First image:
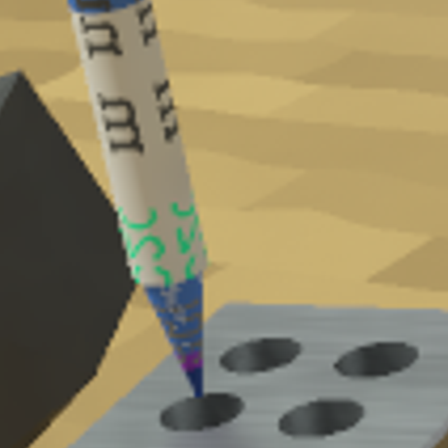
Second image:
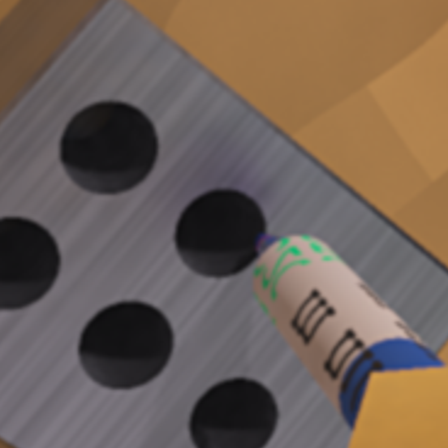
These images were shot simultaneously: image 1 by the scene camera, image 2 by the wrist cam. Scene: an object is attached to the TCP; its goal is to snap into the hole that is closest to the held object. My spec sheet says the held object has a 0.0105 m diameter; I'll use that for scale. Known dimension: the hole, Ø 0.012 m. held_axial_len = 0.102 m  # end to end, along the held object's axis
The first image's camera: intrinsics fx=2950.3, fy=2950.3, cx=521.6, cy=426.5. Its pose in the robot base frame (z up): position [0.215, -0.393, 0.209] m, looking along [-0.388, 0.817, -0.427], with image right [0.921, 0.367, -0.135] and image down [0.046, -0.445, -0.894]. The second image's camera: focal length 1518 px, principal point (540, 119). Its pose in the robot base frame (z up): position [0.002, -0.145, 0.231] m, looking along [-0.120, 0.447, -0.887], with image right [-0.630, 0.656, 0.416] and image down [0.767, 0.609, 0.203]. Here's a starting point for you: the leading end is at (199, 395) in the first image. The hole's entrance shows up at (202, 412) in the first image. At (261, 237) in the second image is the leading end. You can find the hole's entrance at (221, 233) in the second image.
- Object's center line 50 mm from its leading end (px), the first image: (123, 63)
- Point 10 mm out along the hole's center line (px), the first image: (188, 346)
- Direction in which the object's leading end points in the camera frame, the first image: [0.15, 0.87, 0.47]
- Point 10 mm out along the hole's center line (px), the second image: (239, 255)
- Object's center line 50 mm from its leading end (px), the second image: (366, 360)
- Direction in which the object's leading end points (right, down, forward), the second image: [-0.38, -0.18, 0.91]
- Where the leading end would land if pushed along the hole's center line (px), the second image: (261, 237)
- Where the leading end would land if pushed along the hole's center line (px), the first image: (199, 396)

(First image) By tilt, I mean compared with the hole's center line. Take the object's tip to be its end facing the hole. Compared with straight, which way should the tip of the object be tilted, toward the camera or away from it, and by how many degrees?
Toward the camera, 2.6°

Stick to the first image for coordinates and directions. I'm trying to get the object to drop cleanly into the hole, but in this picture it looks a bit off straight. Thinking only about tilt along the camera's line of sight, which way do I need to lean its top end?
Away from the camera

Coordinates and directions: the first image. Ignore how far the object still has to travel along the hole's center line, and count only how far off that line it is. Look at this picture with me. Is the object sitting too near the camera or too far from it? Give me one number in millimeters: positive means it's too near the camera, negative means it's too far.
-5.3 mm

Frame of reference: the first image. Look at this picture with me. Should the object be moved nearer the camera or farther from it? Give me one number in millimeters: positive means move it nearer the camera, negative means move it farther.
+5.3 mm

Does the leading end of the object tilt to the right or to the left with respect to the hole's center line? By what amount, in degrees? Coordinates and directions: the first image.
Right, 1.2°

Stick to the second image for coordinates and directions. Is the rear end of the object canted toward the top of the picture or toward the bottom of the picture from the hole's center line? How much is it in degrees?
Up, 1.7°

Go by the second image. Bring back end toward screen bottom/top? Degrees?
Toward screen bottom, 1.7°

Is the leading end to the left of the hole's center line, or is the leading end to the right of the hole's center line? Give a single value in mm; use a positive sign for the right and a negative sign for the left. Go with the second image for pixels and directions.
5.2

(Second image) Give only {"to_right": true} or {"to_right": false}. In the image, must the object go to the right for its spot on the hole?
{"to_right": false}
